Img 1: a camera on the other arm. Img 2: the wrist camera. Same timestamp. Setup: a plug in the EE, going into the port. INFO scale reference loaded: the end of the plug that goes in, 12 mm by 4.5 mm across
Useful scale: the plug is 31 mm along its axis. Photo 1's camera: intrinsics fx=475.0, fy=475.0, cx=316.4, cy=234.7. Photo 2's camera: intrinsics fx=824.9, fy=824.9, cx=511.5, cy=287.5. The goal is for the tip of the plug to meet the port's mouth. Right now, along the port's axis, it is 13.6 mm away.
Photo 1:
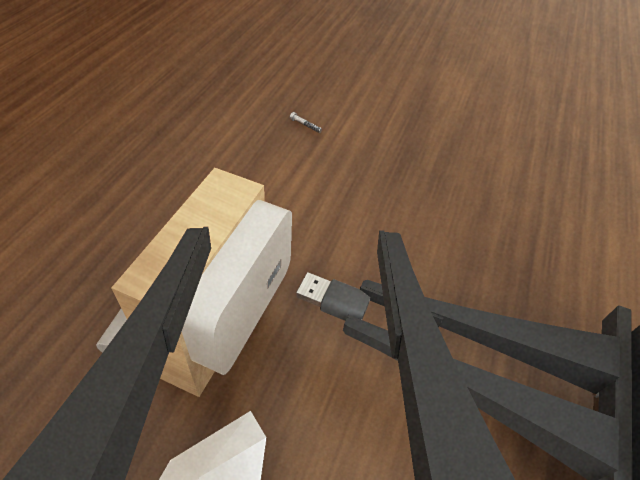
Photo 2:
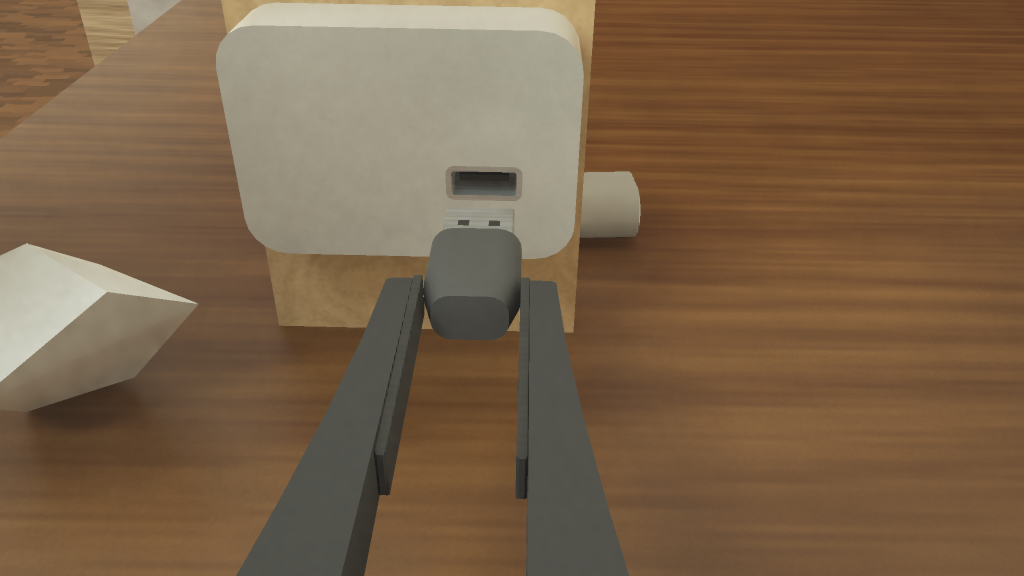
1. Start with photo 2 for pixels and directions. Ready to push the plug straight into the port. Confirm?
Yes. It's lined up and straight, so push it straight in.
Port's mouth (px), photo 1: [274, 273]
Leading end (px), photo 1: [301, 284]
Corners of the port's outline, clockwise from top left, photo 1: [280, 260], [280, 266], [268, 287], [267, 281]
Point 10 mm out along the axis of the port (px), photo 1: [294, 281]
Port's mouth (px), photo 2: [484, 183]
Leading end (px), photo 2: [480, 218]
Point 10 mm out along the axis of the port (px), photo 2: [481, 208]
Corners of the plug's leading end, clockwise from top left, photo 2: [446, 206], [514, 208], [514, 230], [447, 228]
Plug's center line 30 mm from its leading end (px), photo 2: [469, 316]
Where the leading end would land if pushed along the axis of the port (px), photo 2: [484, 184]
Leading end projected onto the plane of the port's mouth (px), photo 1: [274, 273]
